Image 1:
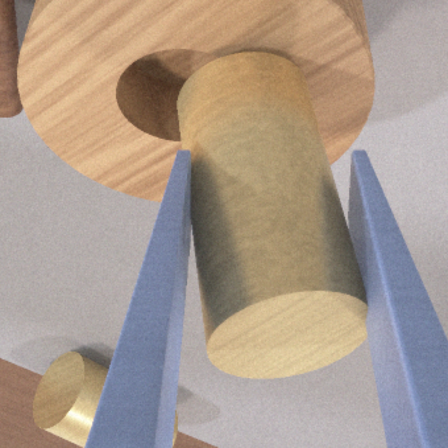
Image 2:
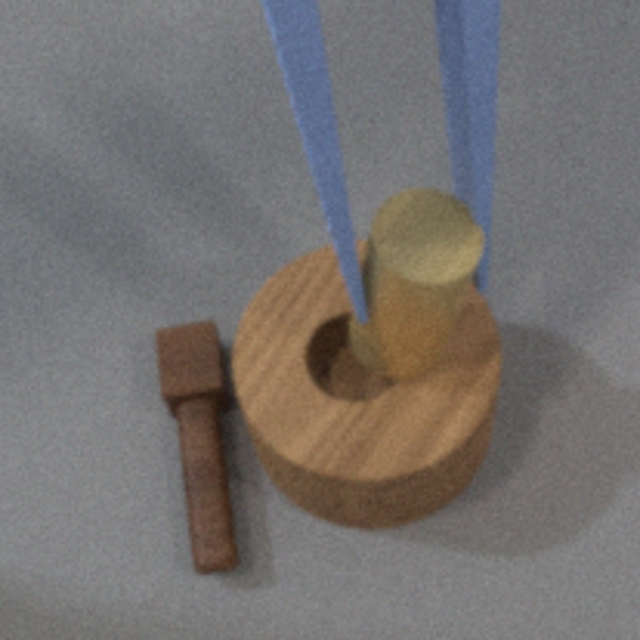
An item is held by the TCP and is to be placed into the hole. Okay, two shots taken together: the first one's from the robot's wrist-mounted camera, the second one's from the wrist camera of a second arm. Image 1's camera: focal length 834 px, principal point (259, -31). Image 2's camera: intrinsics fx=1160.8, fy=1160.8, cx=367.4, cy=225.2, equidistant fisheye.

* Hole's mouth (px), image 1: (182, 97)
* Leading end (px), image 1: (243, 99)
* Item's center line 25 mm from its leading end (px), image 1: (263, 201)
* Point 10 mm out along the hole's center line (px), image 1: (179, 134)
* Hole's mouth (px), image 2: (355, 356)
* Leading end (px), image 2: (397, 334)
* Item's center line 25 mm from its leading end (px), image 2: (411, 289)
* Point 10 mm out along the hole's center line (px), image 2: (353, 339)
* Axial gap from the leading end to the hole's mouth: 2 mm
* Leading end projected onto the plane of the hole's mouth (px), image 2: (397, 338)
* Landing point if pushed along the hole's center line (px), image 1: (243, 91)
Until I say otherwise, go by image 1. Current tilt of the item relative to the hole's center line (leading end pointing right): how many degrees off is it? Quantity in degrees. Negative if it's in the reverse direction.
-9
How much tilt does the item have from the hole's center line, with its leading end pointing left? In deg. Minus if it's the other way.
9
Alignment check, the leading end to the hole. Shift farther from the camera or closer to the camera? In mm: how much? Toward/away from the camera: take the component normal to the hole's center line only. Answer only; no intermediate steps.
3 mm farther
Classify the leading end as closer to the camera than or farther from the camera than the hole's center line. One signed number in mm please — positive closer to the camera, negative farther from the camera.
3
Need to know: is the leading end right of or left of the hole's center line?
Right
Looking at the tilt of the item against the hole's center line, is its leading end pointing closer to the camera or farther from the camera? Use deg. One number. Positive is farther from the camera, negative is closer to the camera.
-1
